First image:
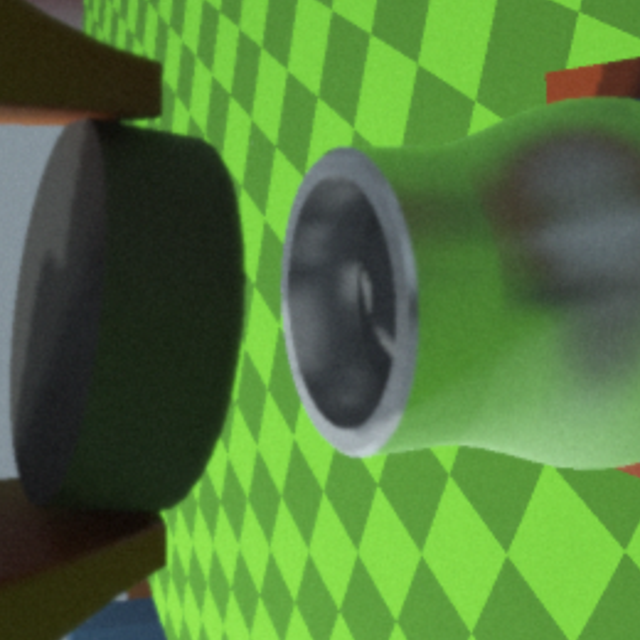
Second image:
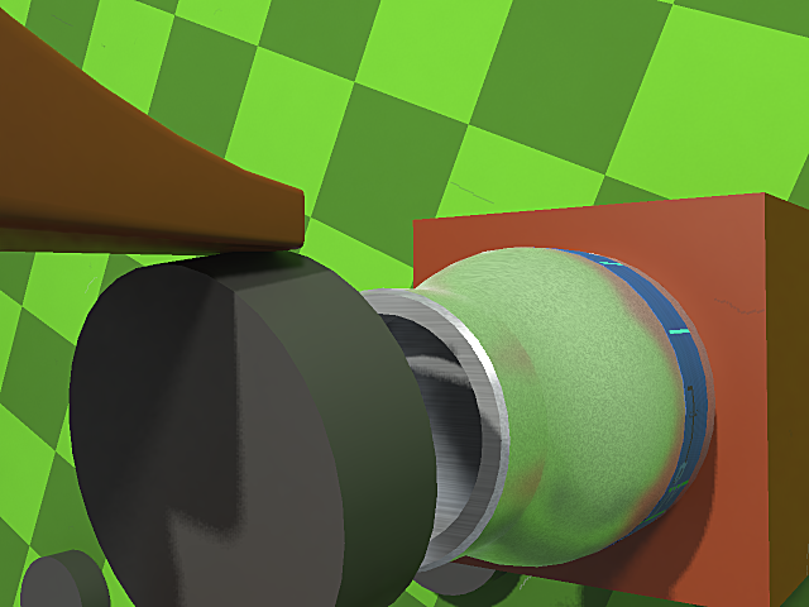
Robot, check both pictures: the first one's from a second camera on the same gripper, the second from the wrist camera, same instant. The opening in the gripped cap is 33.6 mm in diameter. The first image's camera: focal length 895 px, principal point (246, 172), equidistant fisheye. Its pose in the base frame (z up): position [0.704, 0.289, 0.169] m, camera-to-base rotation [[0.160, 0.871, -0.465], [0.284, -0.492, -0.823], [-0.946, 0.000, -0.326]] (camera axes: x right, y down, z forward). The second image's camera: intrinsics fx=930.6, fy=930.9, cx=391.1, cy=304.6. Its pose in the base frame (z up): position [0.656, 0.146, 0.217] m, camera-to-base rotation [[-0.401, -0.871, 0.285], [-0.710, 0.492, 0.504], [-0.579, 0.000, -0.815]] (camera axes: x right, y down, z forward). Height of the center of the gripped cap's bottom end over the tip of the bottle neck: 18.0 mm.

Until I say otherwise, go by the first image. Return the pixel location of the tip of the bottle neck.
(335, 302)
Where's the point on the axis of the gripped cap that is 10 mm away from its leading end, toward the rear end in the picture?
(69, 311)
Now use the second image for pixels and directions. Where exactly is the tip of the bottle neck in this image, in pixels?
(380, 430)
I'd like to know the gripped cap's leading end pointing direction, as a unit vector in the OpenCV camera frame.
[0.64, -0.16, 0.75]
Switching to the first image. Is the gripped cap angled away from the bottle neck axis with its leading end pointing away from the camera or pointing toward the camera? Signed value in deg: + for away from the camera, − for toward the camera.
6
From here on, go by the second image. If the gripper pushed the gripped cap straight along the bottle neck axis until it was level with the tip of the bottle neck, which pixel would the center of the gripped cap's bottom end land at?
(390, 419)
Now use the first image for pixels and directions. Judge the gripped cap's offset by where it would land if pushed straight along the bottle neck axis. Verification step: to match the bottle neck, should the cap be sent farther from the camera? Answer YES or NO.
NO
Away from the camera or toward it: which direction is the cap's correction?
Toward the camera.
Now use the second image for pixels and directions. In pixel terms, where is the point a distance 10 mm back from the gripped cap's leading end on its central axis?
(206, 467)
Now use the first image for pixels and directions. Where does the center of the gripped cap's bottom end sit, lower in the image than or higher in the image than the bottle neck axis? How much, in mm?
lower, 1 mm
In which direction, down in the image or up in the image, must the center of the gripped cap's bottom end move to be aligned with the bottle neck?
up
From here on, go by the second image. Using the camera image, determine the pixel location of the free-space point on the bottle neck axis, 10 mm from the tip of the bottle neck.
(325, 440)
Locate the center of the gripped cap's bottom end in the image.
(285, 437)
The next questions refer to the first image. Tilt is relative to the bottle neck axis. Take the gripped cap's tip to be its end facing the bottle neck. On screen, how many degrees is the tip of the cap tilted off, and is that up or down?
8°, down
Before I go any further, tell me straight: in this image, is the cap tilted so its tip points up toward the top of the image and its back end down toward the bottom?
No
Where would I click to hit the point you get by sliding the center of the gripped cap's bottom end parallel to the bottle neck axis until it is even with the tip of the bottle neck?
(329, 313)
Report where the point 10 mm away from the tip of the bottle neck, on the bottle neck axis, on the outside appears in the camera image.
(245, 307)
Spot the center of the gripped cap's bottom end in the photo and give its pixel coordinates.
(166, 322)
